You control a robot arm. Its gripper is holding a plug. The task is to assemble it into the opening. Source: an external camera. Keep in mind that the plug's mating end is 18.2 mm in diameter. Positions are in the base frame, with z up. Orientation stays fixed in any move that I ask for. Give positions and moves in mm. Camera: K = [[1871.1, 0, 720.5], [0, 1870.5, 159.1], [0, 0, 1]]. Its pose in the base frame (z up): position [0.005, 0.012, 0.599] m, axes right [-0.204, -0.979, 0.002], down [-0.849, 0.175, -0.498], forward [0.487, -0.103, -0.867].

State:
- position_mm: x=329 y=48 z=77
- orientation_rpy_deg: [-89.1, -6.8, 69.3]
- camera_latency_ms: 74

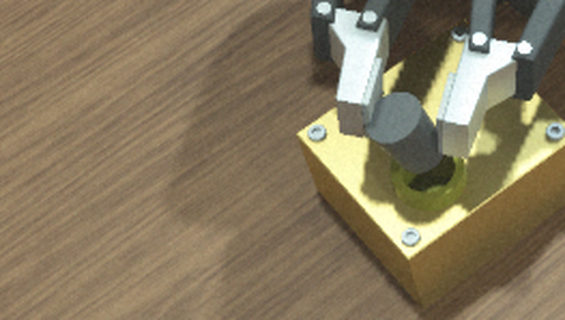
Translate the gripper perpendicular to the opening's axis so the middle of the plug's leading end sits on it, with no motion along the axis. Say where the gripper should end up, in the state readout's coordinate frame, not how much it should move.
x=329 y=48 z=77
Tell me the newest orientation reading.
[-89.1, -6.8, 69.3]
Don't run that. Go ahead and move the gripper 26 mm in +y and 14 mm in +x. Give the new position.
x=343 y=74 z=77
